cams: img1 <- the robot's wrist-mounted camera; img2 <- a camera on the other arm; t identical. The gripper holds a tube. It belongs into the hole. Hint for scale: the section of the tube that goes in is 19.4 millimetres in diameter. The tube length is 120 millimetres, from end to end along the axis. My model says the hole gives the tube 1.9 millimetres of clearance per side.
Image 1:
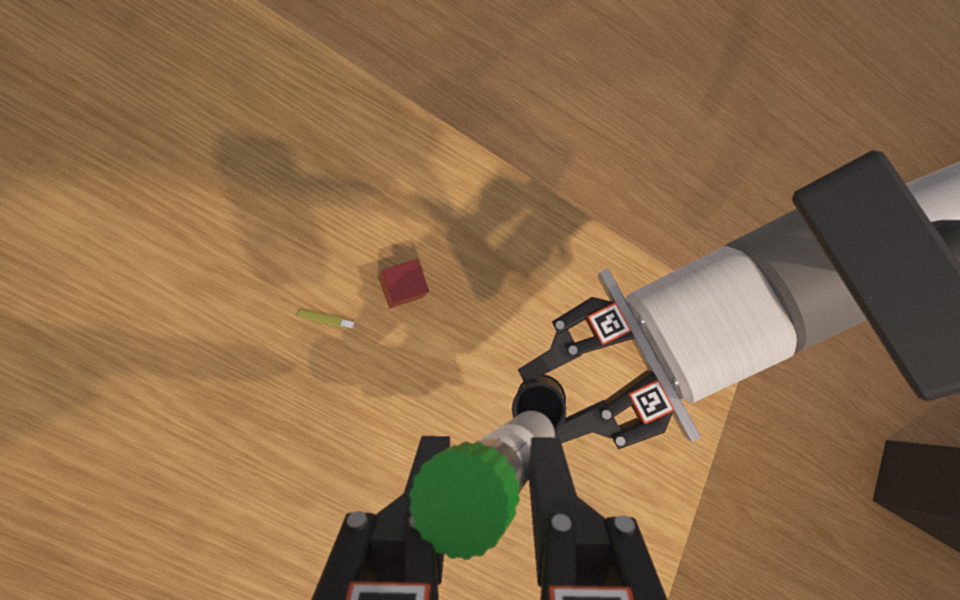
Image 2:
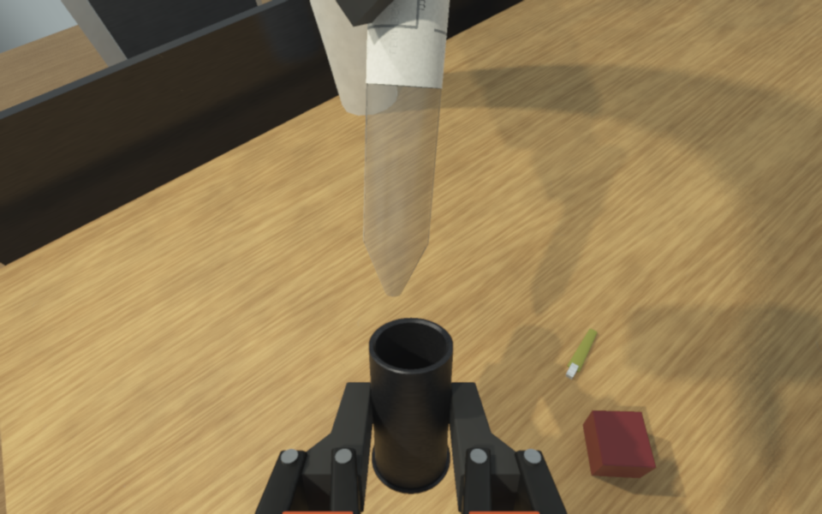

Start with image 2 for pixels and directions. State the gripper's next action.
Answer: Tilt the tube's rear end 4° to the left and 6° nearer to the camera, pivoting on its tip. Shift the tube 5.4 mm to the right and 2.9 mm nearer to the camera. Then slide it straight in.
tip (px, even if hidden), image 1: [538, 427]
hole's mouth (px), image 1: [538, 409]
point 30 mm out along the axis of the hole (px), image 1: [537, 418]
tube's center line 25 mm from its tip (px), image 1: [529, 436]
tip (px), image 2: [393, 293]
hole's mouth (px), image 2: [411, 342]
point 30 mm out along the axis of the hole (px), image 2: [411, 260]
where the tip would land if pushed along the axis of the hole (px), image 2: [394, 336]
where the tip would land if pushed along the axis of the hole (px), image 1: [539, 422]

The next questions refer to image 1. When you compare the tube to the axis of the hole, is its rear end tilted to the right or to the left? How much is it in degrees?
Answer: 7° left
